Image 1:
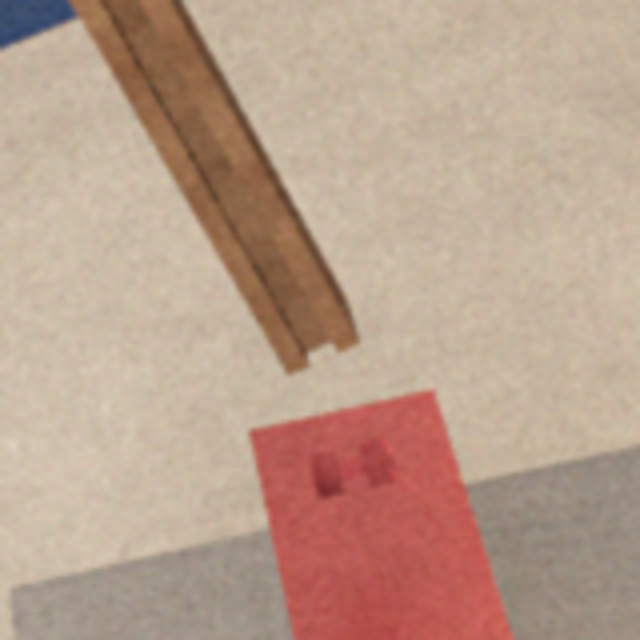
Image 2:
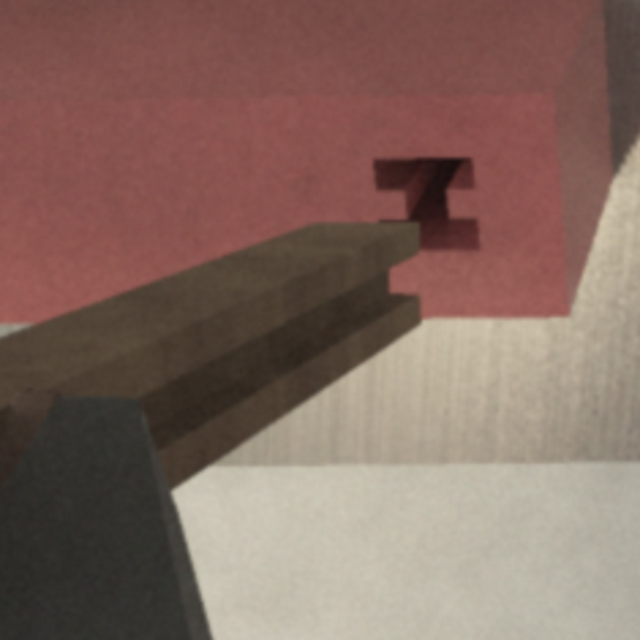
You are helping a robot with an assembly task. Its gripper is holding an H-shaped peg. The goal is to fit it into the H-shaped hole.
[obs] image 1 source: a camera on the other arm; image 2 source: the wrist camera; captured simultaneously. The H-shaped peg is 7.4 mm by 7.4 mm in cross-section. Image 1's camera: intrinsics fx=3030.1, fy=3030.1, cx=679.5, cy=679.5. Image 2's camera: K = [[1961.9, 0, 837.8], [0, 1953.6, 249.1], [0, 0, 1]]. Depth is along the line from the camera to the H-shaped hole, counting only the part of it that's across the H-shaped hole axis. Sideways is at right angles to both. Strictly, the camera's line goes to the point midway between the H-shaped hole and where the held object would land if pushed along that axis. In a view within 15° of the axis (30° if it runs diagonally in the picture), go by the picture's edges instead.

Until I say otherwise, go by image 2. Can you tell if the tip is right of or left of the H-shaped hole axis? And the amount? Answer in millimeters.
left, 1.2 mm

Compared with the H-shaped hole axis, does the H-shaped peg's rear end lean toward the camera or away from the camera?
toward

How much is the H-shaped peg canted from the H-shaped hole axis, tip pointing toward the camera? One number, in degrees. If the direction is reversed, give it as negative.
-12

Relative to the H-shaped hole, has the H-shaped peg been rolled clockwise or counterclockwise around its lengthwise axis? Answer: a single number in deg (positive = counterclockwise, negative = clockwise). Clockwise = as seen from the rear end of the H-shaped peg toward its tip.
-1

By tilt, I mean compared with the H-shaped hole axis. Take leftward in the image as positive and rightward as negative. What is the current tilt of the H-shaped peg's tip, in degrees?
-9°
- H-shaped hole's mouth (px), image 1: x=352, y=468
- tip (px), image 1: x=318, y=339
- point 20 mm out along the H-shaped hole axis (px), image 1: x=314, y=294
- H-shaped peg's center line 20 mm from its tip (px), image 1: x=224, y=171
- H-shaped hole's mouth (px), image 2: x=426, y=204
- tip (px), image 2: x=369, y=273
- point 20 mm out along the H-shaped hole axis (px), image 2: x=371, y=302
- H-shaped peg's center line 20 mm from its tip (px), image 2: x=284, y=315
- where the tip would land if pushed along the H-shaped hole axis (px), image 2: x=413, y=199
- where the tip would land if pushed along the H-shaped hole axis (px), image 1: x=349, y=475
